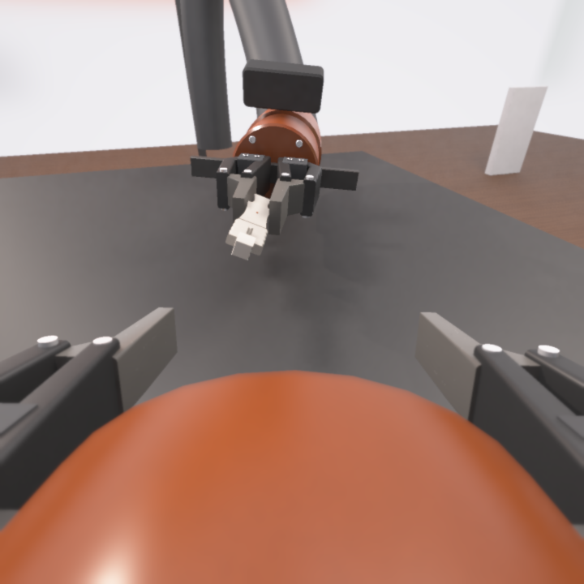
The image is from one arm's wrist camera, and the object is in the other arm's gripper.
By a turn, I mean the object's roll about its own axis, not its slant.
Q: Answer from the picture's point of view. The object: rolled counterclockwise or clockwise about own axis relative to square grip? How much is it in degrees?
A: Clockwise, 17 degrees

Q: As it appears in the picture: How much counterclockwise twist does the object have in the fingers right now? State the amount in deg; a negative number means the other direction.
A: -17

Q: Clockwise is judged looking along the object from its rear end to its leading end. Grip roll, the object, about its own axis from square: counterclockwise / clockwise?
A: Counterclockwise
